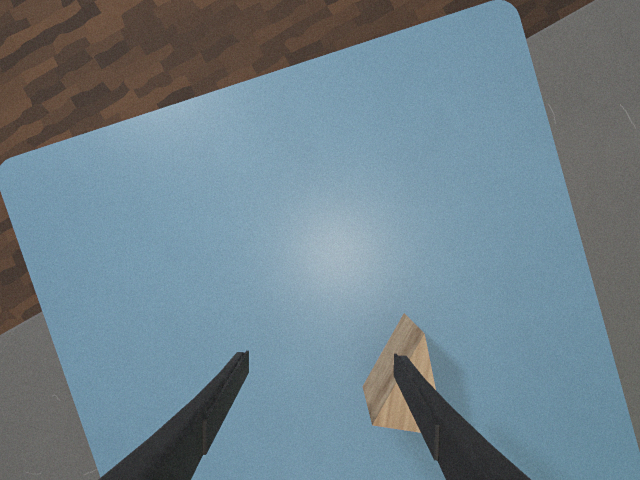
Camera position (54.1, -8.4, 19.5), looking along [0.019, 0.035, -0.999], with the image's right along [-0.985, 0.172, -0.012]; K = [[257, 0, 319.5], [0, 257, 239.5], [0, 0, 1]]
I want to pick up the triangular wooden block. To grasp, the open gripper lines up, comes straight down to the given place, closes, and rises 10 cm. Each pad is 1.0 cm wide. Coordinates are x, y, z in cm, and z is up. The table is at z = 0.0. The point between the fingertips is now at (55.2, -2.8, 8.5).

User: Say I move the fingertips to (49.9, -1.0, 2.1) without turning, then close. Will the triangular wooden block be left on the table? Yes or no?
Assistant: No

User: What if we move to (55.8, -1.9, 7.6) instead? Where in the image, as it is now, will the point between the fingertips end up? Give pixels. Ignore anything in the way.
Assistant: (311, 374)

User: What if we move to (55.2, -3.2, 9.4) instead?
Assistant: (317, 365)

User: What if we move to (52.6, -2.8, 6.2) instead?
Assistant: (369, 332)

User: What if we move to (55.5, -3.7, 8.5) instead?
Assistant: (309, 342)
